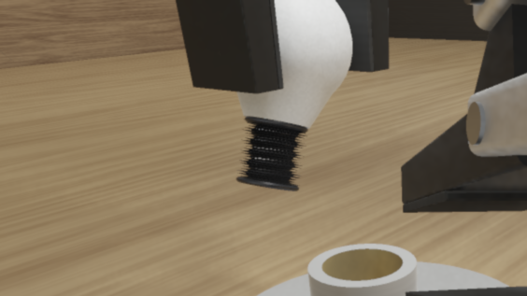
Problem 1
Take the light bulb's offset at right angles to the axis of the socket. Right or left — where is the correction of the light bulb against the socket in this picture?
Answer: Right

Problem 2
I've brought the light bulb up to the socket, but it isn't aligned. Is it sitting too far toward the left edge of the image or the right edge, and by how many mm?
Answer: The left edge, 21 mm

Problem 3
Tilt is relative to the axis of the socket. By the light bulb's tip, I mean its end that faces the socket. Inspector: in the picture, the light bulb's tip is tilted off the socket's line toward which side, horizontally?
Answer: Left

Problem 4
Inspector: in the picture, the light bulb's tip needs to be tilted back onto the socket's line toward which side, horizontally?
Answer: Right

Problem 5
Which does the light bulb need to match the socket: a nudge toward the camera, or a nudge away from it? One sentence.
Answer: It needs a nudge toward the camera.

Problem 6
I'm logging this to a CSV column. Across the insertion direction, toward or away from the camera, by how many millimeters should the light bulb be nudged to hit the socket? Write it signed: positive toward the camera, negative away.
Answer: 35

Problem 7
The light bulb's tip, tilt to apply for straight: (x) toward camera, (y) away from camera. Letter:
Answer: y

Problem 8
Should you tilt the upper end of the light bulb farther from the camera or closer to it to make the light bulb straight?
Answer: closer
